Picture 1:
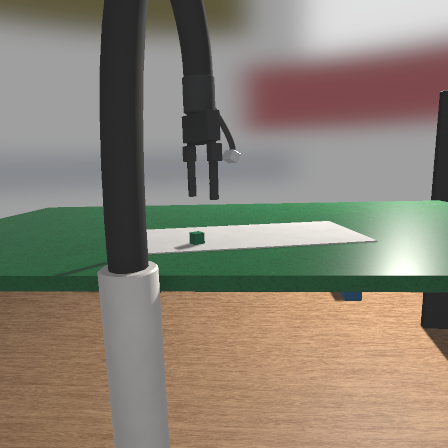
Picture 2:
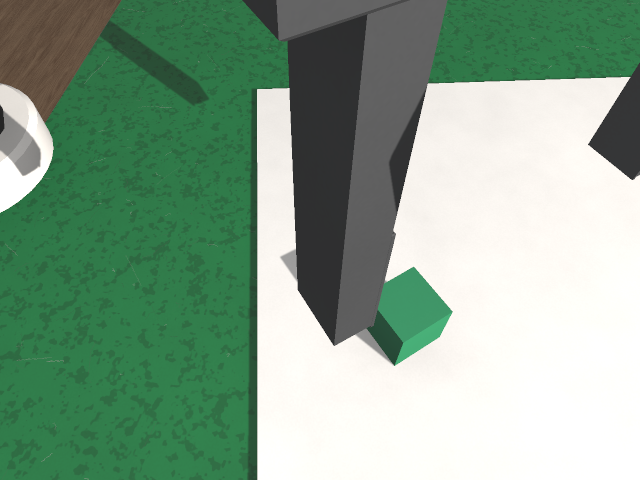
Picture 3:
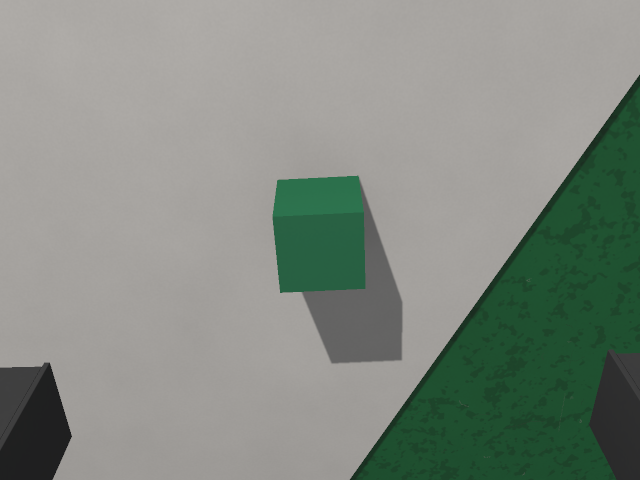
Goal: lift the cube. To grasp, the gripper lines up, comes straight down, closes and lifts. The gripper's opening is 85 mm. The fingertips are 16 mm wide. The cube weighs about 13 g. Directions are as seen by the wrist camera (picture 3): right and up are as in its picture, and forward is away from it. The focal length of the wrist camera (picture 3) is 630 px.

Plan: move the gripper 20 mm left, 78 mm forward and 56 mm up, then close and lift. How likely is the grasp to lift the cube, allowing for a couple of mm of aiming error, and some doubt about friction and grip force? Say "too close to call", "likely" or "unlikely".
unlikely
